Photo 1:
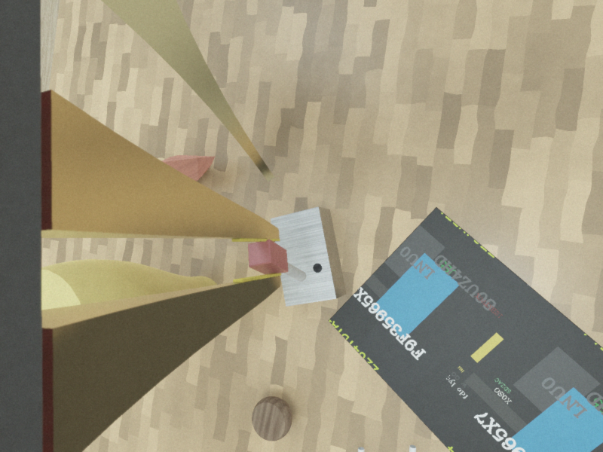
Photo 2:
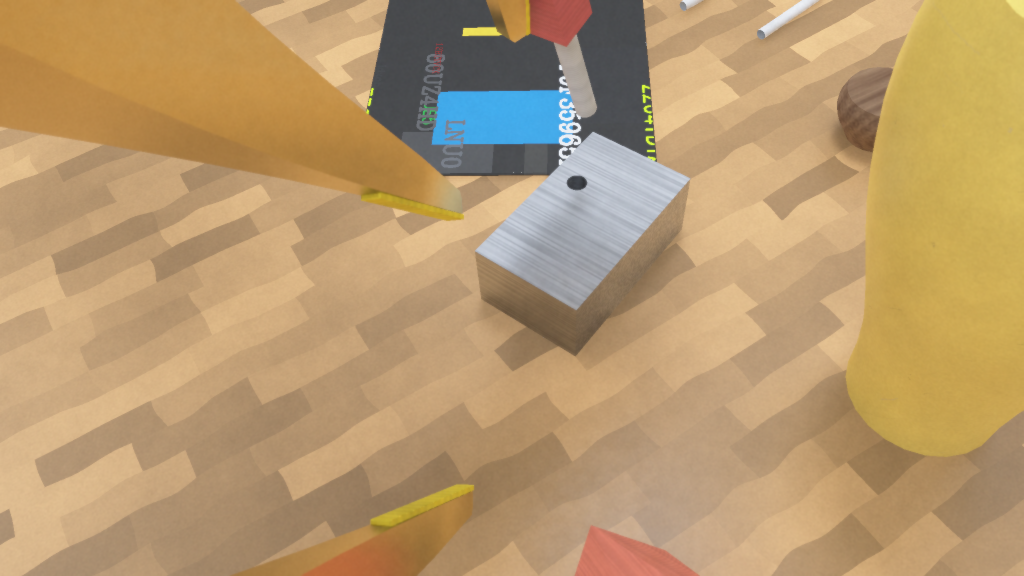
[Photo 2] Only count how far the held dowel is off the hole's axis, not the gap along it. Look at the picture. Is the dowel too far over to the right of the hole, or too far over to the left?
right

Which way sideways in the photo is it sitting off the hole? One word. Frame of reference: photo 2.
right

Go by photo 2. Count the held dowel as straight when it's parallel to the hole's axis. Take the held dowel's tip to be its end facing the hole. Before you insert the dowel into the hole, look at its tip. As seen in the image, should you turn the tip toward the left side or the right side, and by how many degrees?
The left side, 11.6 degrees

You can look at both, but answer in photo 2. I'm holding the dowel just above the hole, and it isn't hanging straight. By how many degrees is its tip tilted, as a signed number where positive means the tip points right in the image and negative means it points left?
11.6°

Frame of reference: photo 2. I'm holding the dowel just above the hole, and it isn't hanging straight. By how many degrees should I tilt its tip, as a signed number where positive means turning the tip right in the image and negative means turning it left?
-11.6°

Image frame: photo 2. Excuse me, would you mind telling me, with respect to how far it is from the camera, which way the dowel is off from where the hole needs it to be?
Too far from the camera

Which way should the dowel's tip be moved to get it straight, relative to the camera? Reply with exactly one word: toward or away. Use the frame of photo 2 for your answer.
toward
